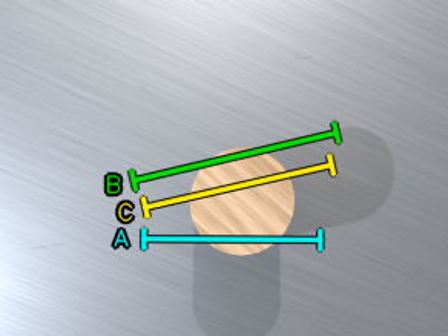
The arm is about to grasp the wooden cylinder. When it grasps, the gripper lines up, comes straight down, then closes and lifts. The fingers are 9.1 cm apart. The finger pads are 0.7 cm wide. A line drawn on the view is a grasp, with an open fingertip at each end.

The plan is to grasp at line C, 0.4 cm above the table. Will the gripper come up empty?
No
